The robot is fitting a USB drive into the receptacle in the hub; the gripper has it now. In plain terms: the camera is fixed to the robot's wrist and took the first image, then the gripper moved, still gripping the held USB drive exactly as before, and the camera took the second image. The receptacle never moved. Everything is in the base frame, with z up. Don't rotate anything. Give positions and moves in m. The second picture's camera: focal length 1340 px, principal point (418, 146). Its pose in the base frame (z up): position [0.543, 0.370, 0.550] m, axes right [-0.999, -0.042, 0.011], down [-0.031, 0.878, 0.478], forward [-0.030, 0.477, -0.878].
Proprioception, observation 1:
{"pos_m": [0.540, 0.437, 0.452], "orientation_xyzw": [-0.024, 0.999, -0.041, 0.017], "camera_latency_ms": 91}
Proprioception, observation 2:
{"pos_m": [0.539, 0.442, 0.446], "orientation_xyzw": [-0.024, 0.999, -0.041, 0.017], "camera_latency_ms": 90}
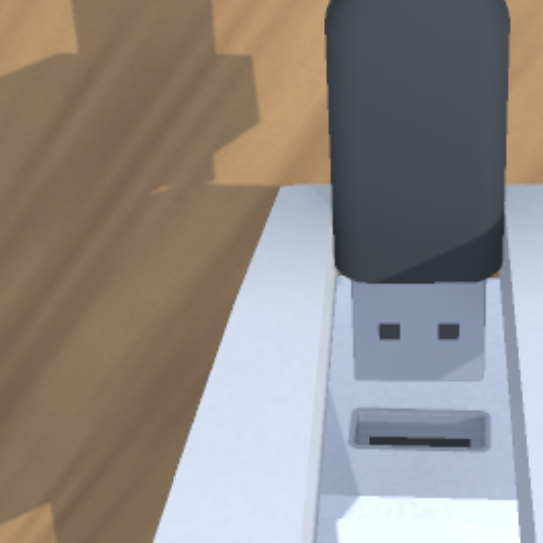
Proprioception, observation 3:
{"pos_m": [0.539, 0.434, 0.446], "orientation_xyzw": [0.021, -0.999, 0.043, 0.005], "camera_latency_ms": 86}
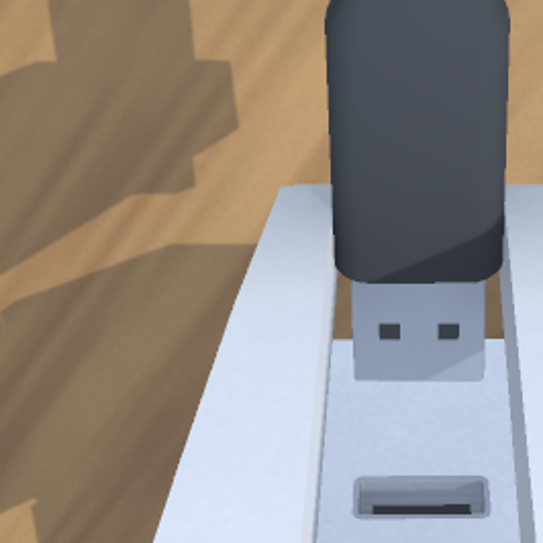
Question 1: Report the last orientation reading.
[0.021, -0.999, 0.043, 0.005]

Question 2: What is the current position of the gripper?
[0.539, 0.434, 0.446]

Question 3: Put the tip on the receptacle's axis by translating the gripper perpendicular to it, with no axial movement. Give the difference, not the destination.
[0.000, 0.000, 0.002]

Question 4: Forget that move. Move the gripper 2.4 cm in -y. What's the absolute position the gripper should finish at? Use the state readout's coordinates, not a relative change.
[0.539, 0.410, 0.446]
